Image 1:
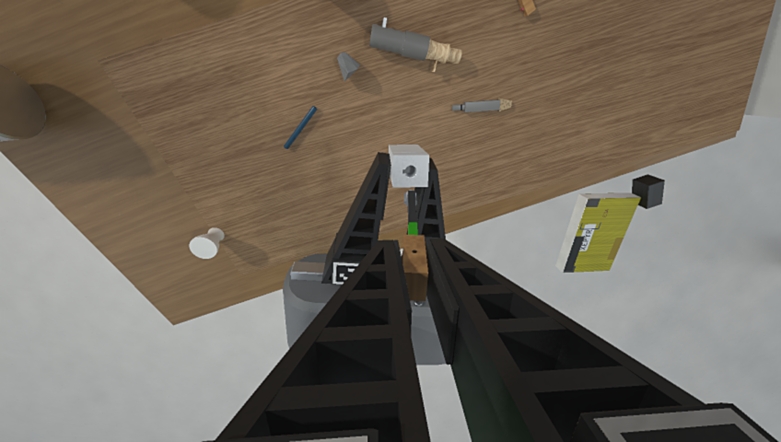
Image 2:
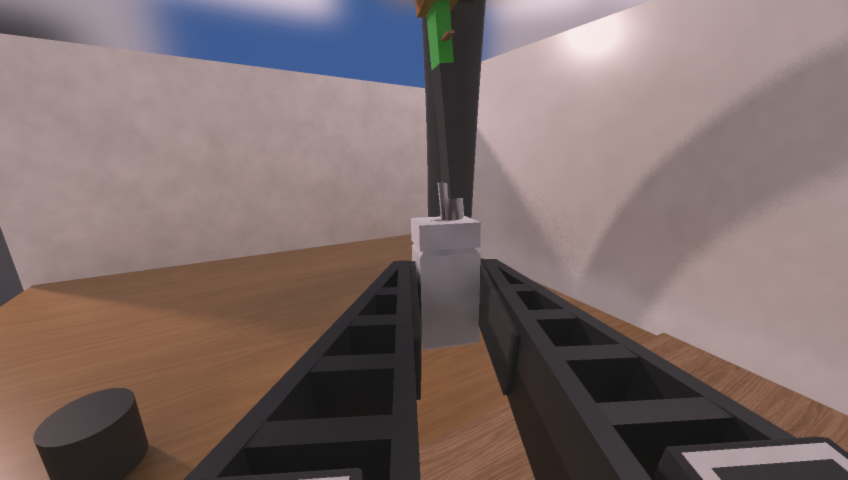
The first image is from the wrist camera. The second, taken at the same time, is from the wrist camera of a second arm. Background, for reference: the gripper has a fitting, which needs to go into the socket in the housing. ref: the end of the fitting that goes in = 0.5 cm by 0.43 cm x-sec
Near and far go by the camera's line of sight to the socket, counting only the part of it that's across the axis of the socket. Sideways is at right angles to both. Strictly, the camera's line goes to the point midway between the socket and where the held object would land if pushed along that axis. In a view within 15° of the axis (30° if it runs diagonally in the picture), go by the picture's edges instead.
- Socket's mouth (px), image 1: (410, 171)
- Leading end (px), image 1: (411, 194)
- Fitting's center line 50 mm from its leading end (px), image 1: (414, 272)
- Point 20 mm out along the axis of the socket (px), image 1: (418, 184)
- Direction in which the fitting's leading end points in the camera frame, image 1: [0.03, -0.48, 0.88]
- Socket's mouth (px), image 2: (443, 220)
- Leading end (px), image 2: (454, 217)
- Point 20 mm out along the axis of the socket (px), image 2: (442, 135)
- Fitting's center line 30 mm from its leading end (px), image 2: (441, 63)
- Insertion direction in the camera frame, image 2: [0.02, 0.98, 0.20]
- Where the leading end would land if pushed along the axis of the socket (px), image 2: (454, 225)
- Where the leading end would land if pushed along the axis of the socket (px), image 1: (410, 193)
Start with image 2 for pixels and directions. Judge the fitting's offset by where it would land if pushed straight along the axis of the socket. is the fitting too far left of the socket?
no
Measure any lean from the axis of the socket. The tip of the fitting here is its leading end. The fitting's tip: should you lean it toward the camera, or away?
toward
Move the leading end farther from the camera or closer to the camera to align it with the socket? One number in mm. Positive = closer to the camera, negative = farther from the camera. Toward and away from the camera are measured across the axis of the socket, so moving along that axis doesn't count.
-8.9
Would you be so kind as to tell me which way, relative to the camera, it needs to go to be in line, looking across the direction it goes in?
Away from the camera
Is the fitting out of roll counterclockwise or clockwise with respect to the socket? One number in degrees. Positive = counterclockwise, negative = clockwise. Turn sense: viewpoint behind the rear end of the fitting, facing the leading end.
0
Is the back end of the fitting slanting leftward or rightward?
It slants leftward.
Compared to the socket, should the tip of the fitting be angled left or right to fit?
Left.
